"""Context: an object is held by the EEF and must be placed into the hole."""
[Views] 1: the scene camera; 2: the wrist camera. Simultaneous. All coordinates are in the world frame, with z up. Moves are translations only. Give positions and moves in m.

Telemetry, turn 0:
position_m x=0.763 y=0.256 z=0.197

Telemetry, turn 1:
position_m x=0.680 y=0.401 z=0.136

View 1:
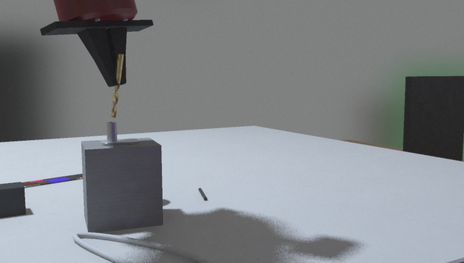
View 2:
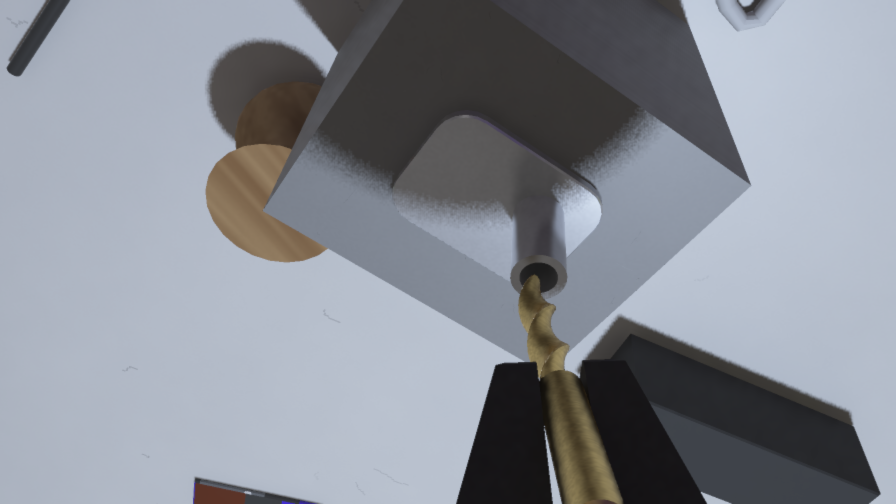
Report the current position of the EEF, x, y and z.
x=0.680 y=0.401 z=0.136
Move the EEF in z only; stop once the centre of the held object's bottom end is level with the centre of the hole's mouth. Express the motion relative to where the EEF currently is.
x=0.000 y=0.000 z=-0.005
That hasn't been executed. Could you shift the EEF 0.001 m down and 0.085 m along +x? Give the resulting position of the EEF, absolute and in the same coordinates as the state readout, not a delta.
x=0.765 y=0.401 z=0.135
